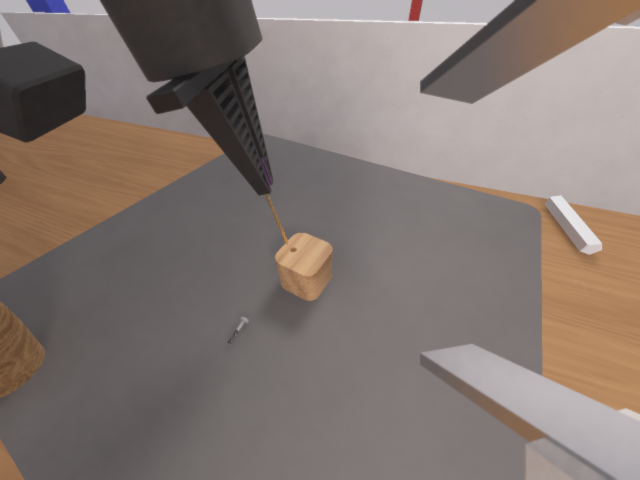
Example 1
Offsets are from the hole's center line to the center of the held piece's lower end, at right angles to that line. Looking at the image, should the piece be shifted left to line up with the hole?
No
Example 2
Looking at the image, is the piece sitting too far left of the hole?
Yes
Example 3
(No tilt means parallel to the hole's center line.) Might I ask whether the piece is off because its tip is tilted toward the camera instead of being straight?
Yes
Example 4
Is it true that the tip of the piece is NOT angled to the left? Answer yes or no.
yes
